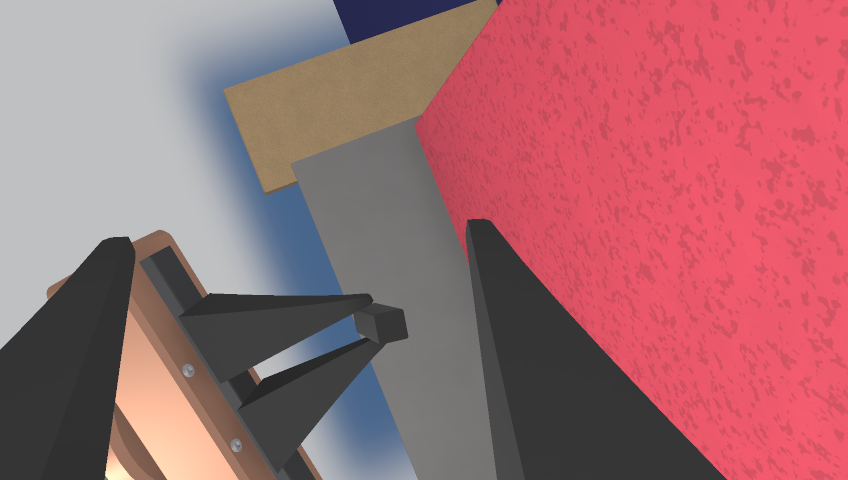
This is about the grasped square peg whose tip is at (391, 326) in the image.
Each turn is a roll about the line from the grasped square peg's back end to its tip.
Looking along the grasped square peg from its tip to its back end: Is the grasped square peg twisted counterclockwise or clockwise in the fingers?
Clockwise

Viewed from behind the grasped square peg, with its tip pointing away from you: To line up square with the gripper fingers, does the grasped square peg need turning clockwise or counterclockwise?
Clockwise

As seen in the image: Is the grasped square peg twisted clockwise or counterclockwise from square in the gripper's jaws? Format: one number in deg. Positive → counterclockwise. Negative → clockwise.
-20
